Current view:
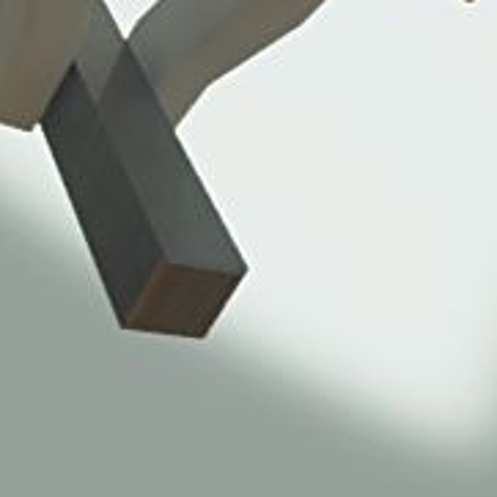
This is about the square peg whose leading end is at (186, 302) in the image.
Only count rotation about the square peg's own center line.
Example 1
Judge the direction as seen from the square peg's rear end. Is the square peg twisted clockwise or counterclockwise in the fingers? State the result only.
Clockwise
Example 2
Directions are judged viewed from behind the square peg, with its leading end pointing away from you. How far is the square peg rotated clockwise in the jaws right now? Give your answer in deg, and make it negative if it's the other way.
5
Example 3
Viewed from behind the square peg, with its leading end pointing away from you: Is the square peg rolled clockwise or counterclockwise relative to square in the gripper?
Clockwise
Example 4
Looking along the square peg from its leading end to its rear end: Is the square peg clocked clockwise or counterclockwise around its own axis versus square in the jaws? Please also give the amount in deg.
Counterclockwise, 5°
